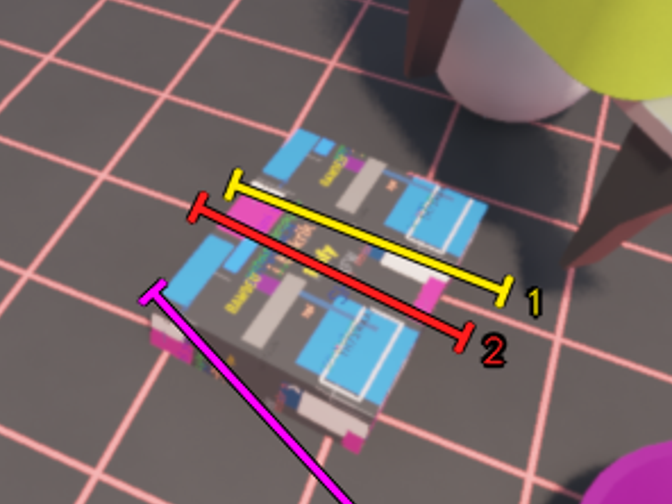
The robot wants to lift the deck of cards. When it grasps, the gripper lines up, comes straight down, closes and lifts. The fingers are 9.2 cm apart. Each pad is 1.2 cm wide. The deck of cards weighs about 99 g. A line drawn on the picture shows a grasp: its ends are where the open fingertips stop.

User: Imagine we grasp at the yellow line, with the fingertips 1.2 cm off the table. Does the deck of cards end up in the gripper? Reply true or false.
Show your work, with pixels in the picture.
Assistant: Open fingertips: [233, 184] and [504, 291]
Way in: clear.
The fingers overlap it by 0.7 cm from their tips.
Width at the pads: 6.8 cm
Once gripped, the pads press on it about 5° from head-on.
Weight: about 99 g
Center of mass: [324, 272], 1.9 cm horizontally from the middle of where it's gripped
The pads can hold that.
Answer: true
